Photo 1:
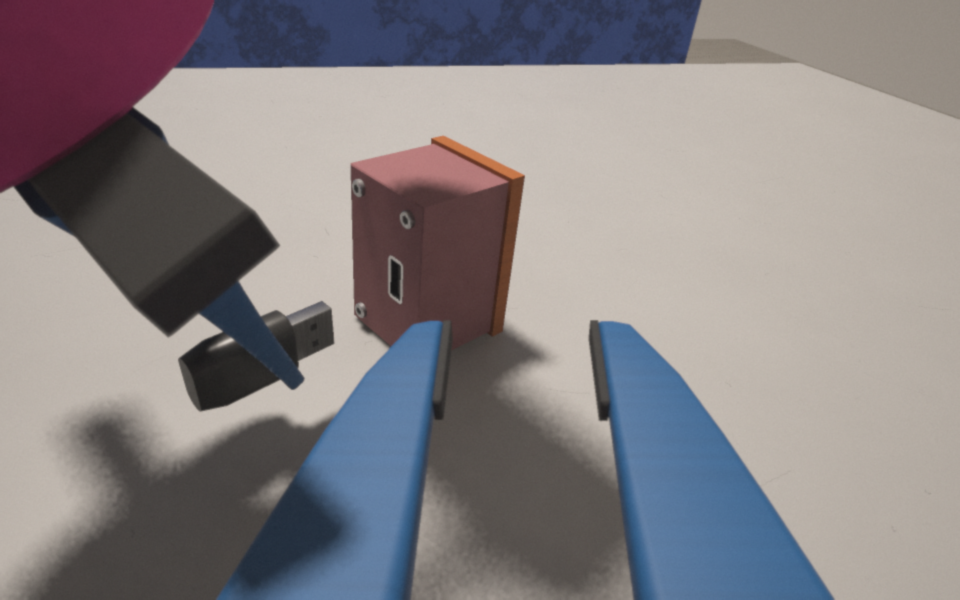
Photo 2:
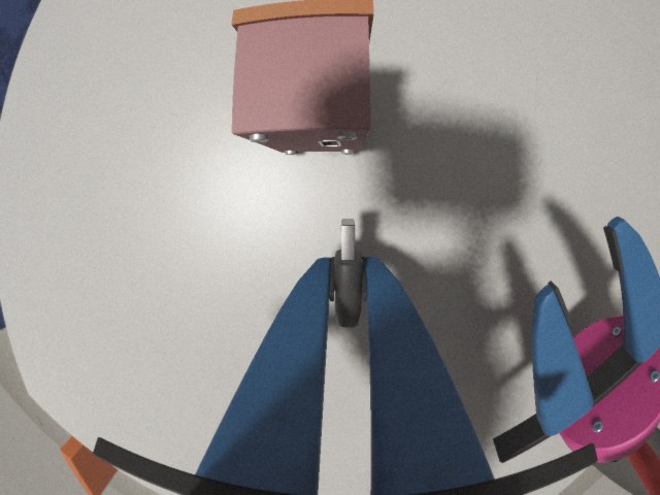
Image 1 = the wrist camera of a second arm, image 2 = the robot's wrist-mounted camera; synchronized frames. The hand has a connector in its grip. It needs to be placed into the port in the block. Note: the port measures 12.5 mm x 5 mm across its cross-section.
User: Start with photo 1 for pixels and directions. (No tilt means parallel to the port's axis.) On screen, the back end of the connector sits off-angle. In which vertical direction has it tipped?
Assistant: Down
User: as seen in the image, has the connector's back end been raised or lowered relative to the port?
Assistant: it's been lowered.
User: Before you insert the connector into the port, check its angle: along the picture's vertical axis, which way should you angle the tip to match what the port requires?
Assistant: Down
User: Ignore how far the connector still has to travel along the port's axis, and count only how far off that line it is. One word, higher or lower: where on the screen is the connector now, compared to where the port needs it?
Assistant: lower
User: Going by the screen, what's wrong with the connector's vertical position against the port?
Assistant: It's low
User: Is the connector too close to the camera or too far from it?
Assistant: Too close
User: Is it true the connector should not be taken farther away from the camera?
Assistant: No
